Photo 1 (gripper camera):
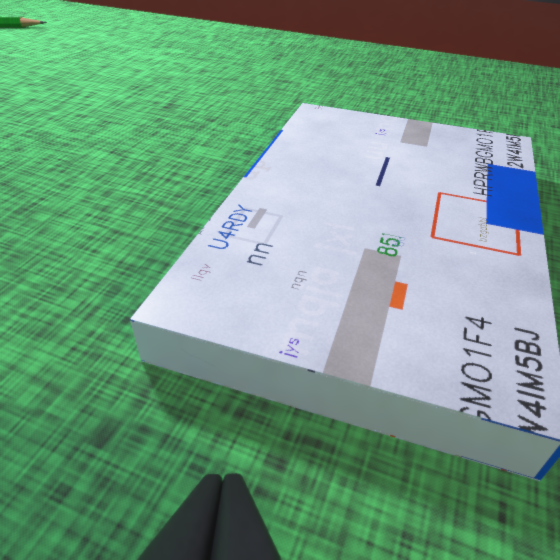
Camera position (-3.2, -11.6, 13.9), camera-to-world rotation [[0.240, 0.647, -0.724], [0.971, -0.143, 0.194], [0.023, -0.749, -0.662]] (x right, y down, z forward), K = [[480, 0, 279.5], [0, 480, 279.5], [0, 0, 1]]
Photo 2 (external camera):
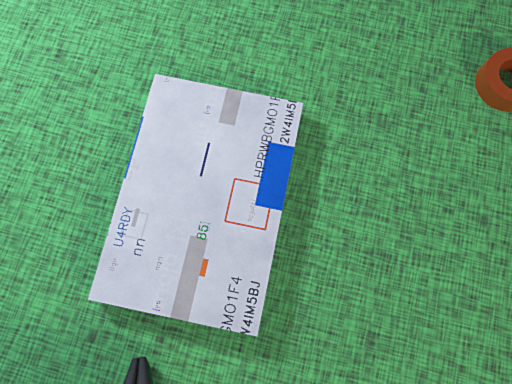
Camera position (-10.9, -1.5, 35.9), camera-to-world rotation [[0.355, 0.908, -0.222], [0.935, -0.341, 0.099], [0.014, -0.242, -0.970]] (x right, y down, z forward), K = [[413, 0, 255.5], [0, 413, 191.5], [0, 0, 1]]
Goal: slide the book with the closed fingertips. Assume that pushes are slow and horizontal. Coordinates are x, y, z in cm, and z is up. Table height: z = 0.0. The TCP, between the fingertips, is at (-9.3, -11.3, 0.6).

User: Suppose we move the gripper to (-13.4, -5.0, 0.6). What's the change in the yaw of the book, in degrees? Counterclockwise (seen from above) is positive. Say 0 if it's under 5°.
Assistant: 8

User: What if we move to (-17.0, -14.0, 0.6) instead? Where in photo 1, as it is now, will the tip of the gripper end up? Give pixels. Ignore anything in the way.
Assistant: (122, 315)
